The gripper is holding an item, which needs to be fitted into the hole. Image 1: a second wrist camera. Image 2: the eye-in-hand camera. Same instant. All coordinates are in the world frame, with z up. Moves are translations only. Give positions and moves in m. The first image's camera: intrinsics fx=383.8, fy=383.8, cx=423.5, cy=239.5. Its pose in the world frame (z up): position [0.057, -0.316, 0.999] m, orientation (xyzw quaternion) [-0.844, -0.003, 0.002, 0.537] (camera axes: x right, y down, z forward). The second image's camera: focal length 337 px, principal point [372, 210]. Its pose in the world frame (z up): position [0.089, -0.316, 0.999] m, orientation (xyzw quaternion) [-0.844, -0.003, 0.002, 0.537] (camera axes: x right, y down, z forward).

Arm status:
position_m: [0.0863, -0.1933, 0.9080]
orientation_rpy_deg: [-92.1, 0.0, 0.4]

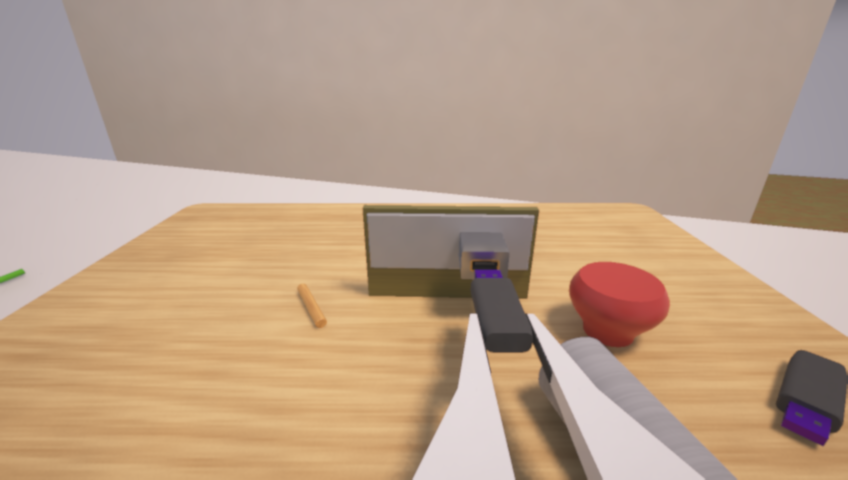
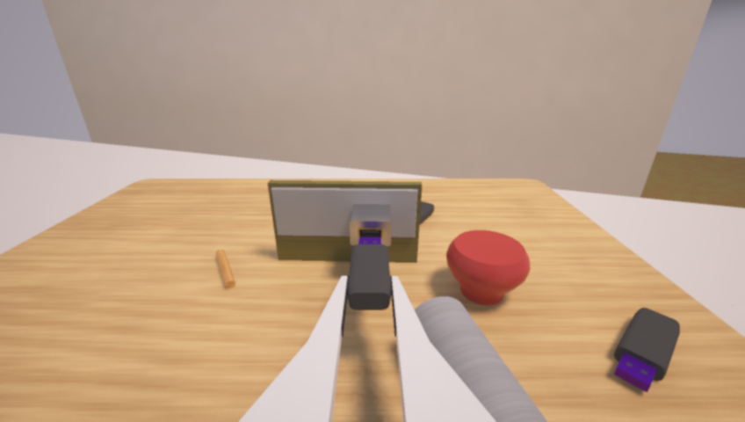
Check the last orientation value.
[-92.1, 0.0, 0.4]

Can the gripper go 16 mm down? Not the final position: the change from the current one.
[0.0000, 0.0000, -0.0160]

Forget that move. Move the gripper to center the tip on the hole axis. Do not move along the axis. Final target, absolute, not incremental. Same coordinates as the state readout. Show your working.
Now at [0.0863, -0.1933, 0.9080]
Move by [-0.0001, 0.0000, -0.0002]
x: 0.0863 - 0.0001 = 0.0862
y: -0.1933 + 0.0000 = -0.1933
z: 0.9080 - 0.0002 = 0.9078
Final answer: [0.0862, -0.1933, 0.9078]
